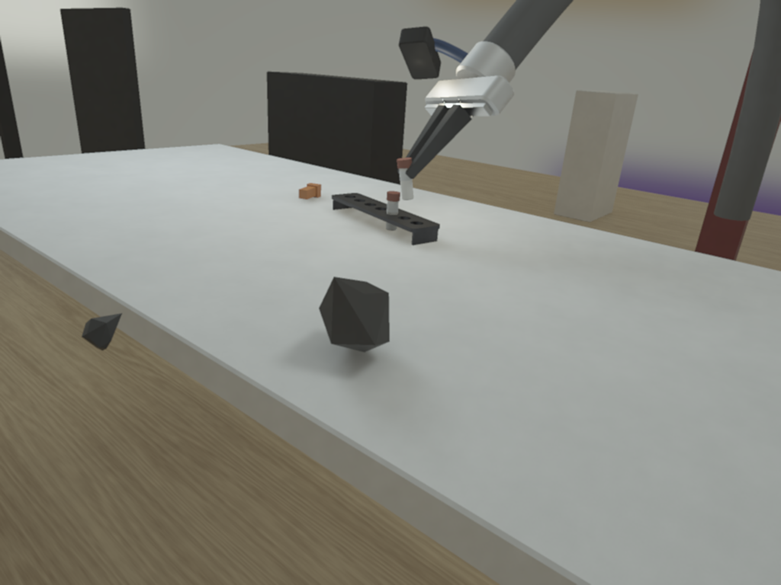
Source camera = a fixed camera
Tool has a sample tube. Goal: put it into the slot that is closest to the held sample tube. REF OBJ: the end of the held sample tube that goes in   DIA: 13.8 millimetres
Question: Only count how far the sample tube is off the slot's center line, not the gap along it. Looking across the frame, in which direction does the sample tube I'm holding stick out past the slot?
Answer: To the right.
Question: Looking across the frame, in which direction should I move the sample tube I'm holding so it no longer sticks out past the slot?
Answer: To the left.
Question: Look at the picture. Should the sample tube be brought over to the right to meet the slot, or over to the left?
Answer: left
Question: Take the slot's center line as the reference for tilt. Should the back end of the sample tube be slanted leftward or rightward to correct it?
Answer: It should be slanted rightward.
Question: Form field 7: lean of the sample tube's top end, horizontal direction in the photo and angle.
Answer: Left, 9.7°
